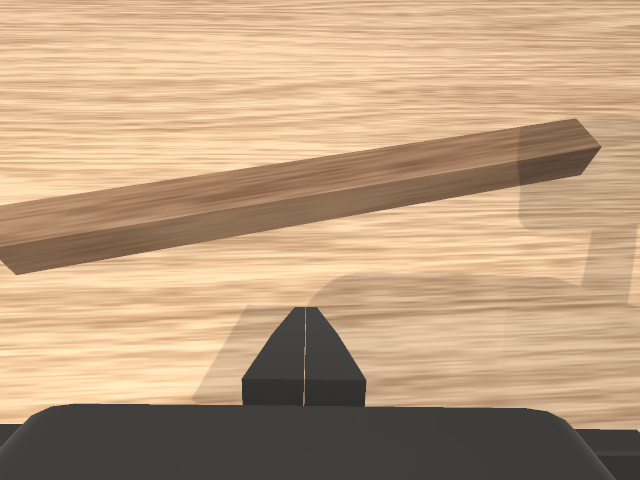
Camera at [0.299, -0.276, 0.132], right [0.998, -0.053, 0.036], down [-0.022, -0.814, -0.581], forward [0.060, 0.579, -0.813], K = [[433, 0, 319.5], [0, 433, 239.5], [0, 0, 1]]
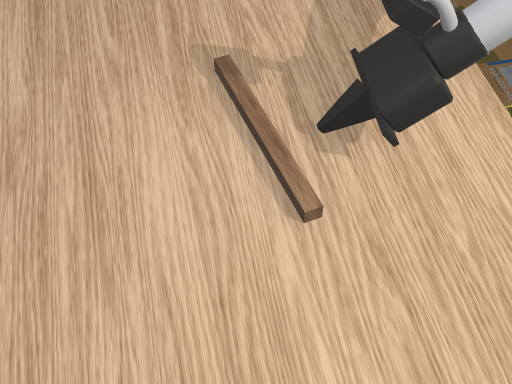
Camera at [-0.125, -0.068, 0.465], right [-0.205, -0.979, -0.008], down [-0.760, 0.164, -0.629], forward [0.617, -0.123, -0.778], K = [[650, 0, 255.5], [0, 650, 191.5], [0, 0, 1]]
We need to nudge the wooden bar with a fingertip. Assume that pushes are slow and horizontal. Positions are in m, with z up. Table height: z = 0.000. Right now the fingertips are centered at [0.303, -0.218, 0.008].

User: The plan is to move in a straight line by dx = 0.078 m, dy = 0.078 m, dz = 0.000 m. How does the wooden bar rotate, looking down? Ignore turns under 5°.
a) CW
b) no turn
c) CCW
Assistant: c

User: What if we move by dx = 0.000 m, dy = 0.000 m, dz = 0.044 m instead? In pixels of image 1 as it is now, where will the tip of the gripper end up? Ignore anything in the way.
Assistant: [307, 236]

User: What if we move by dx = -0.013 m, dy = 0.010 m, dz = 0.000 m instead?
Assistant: [263, 292]

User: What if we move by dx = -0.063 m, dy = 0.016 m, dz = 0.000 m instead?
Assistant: [108, 281]
